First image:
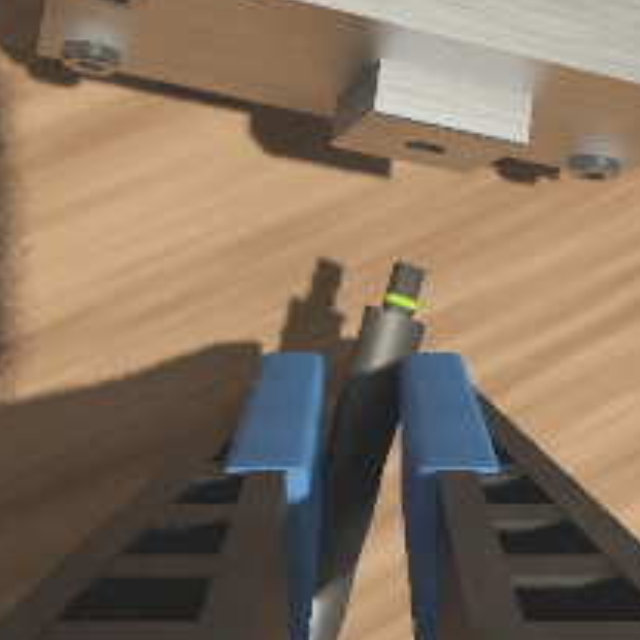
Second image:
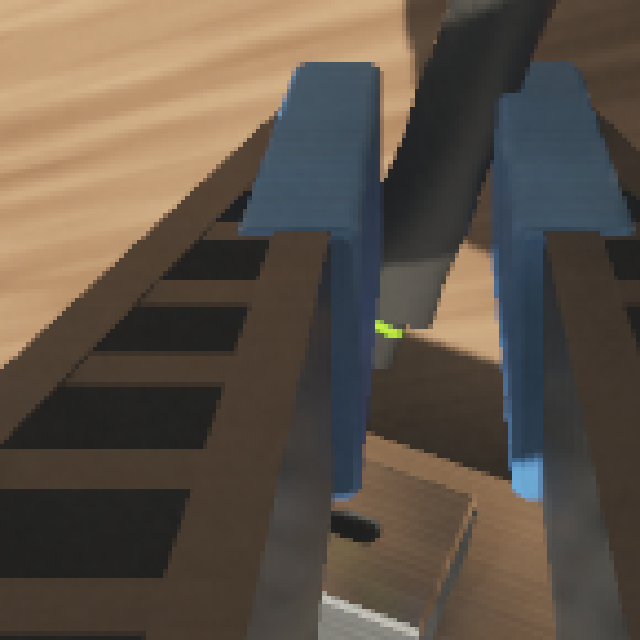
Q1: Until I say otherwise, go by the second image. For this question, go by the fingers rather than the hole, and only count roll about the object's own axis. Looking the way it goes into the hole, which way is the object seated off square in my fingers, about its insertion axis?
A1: Clockwise

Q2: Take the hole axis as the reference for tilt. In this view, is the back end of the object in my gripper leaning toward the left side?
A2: No

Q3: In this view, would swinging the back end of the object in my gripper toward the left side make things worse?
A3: No

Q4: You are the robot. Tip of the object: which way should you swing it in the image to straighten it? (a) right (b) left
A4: a

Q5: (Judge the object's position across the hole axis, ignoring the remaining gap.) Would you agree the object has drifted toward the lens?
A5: No

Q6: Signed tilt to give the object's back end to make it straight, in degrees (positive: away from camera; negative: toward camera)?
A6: +2°

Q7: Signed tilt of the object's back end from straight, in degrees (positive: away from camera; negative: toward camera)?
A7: -2°

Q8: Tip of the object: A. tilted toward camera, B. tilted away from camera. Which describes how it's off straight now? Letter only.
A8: B
